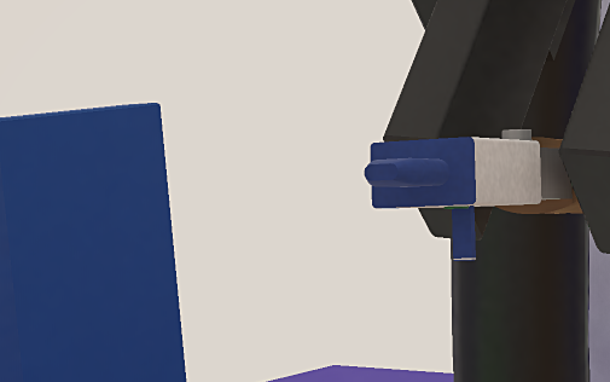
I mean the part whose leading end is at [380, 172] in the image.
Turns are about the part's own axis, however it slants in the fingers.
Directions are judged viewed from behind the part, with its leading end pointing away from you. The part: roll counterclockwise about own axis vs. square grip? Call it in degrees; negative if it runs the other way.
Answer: -6.8
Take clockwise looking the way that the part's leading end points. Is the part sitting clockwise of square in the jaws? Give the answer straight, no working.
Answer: Yes
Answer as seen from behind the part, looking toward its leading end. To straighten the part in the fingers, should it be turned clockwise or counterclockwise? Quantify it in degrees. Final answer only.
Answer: 6.8 degrees counterclockwise
